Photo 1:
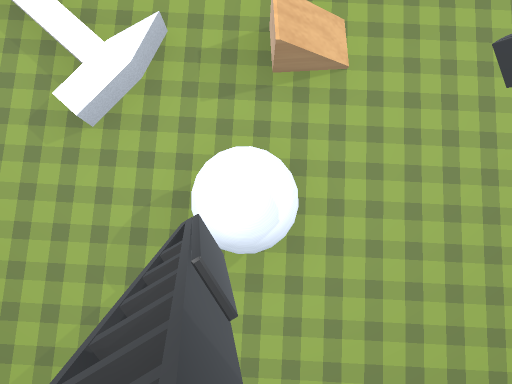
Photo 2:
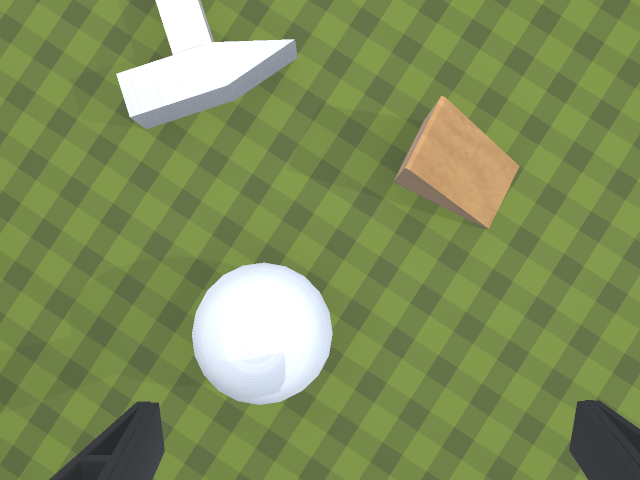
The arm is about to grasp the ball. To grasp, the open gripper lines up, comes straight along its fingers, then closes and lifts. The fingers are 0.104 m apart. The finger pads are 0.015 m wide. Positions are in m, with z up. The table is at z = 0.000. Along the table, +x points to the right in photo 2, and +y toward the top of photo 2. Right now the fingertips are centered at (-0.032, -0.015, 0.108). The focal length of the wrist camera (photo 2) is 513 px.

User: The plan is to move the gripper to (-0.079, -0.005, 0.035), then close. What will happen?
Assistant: It's held firmly, and lifts cleanly.

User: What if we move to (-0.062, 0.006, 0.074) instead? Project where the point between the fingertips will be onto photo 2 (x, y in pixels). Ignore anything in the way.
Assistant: (264, 326)

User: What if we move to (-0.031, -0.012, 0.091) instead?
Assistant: (363, 395)

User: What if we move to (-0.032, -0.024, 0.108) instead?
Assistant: (366, 462)

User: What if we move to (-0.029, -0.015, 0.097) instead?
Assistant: (372, 413)

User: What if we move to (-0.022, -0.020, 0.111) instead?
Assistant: (407, 451)

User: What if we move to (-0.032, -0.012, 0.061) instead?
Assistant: (355, 374)
